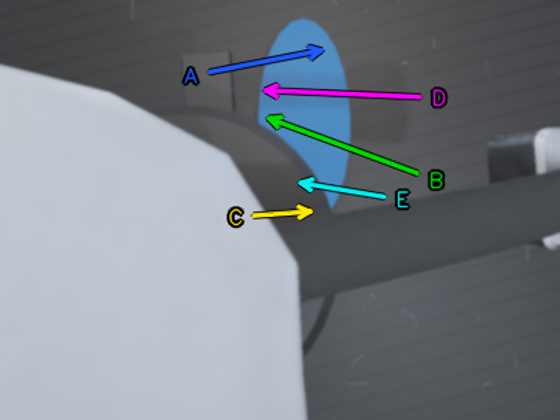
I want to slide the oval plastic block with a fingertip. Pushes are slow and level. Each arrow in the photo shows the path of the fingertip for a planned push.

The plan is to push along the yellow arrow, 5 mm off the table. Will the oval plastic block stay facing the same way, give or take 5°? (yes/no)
no
